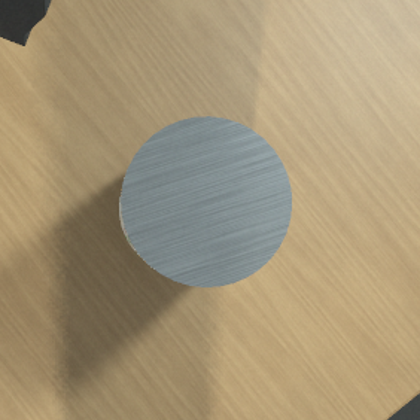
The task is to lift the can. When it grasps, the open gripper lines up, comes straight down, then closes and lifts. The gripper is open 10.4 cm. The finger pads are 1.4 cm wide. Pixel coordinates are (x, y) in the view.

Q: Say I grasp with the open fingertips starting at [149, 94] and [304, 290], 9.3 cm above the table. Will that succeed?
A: Yes.
